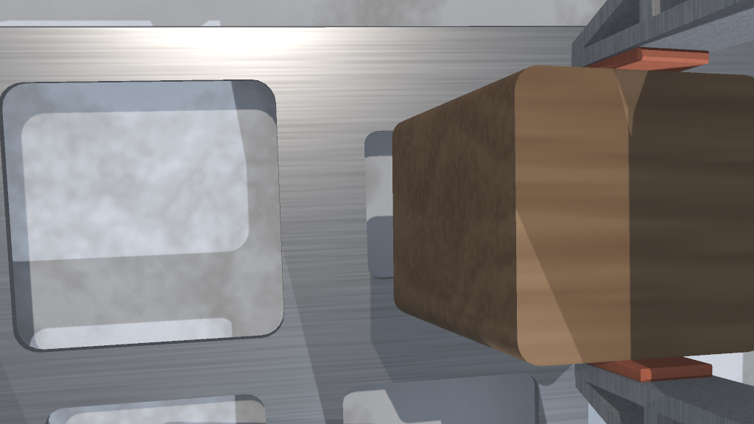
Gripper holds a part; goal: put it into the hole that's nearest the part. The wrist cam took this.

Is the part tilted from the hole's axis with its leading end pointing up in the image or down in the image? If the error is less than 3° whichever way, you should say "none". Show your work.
Leading end at (483, 216)
50 mm back along its center line: (634, 214)
If it were straight, that would be at (598, 243)
The difference has a component of 28.2 px up in the image
At about 7.49 px/mm, that's 28.2 / 7.49 = 3.8 mm
Its tail end leans asin(3.8 / 50) = 4° that way, so its leading end points down in the image
Answer: Down
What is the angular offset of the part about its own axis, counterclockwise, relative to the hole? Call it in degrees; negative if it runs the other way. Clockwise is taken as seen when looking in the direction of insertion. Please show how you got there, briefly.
Across its leading end, its midline runs from (482, 121) to (484, 310)
Matched to the hole, that would run from (479, 121) to (487, 310)
So it's rolled about 2° clockwise
Answer: -2
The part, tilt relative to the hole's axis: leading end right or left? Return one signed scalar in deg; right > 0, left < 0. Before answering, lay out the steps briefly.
Leading end at (483, 216)
50 mm back along its center line: (634, 214)
If it were straight, that would be at (598, 243)
The difference has a component of 36.8 px right
At about 7.04 px/mm, that's 36.8 / 7.04 = 5.2 mm
Its tail end leans asin(5.2 / 50) = 6° that way, so its leading end points left
Answer: -6
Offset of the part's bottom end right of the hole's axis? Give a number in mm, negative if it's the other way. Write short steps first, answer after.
Leading end at (483, 216), hole at (438, 203)
Gap along the axis ≈ 43.4 mm
Pushed straight in, it lands at (431, 203)
Its miss has a component of 7.0 px left
Scale that way ≈ 3.8 px/mm
Offset = 7.0 / 3.8 = 1.8 mm
Answer: -1.8
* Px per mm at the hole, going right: 3.8
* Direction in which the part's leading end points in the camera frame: [-0.26, 0.00, 0.97]
